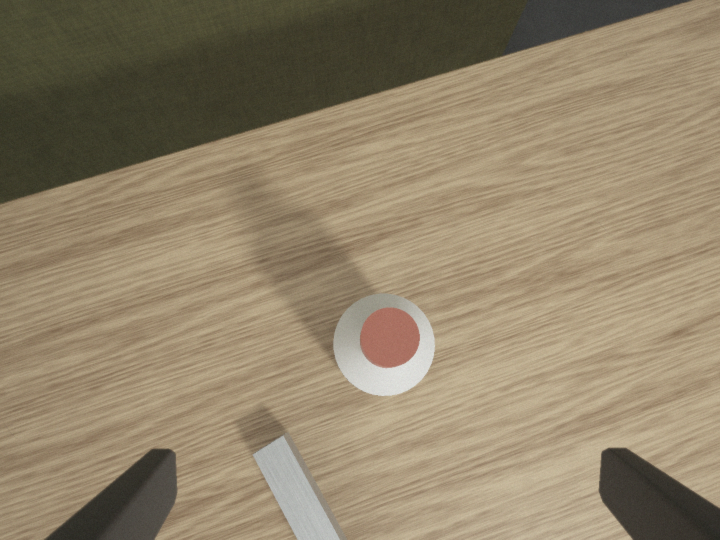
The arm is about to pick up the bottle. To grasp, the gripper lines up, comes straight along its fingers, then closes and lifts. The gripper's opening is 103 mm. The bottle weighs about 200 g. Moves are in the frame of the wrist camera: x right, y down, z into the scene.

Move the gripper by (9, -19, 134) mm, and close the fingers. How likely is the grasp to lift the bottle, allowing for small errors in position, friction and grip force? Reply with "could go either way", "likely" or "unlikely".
likely

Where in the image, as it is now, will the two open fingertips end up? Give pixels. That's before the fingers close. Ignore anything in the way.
(291, 328) and (491, 328)
